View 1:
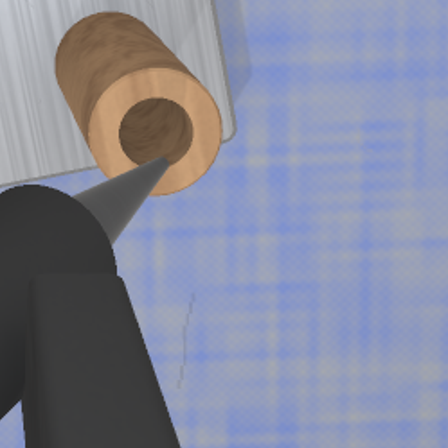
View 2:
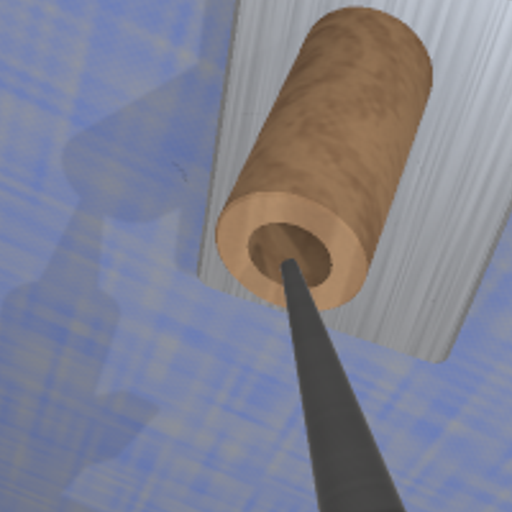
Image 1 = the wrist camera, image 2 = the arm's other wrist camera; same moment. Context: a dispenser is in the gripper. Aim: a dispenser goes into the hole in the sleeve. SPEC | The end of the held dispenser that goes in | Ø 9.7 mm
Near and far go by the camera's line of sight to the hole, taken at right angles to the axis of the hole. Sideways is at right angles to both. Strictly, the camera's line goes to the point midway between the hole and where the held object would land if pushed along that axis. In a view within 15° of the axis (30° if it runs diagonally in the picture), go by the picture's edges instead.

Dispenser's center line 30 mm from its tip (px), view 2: (357, 500)

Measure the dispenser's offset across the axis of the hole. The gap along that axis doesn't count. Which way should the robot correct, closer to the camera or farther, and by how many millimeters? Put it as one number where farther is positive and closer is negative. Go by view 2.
+3.0 mm

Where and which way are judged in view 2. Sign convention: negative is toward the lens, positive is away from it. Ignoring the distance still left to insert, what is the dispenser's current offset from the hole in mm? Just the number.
-3.0
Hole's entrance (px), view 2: (289, 256)
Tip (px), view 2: (288, 264)

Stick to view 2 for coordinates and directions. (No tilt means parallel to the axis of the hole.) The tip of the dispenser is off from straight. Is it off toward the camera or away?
toward

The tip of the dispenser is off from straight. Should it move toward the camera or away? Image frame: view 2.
away
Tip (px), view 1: (162, 163)
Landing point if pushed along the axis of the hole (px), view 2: (298, 240)
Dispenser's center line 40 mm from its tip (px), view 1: (32, 268)

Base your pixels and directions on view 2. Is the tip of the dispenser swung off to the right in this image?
No.

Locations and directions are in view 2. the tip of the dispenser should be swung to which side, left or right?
right
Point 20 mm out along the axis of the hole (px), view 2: (237, 381)
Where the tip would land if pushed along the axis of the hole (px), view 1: (156, 154)
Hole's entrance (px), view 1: (156, 133)
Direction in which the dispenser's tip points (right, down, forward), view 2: [-0.29, -0.87, 0.39]
